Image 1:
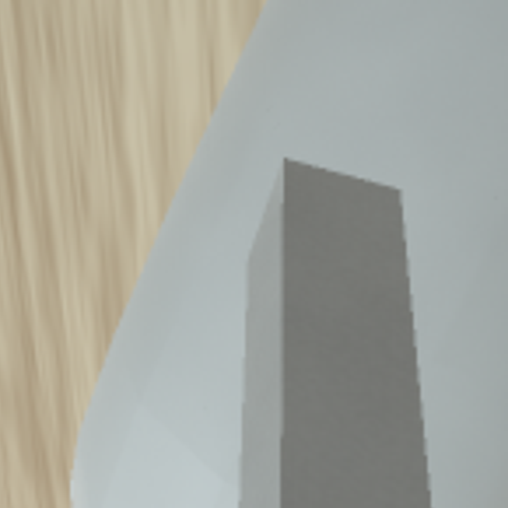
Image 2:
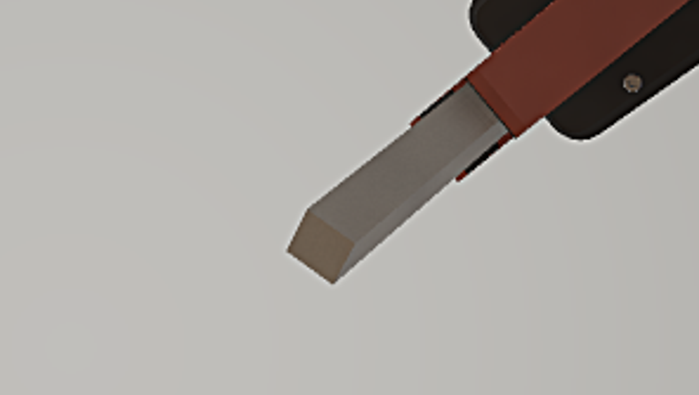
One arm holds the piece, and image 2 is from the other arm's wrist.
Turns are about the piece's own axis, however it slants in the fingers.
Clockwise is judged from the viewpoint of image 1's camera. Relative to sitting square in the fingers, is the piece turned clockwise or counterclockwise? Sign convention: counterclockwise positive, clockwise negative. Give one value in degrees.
-19
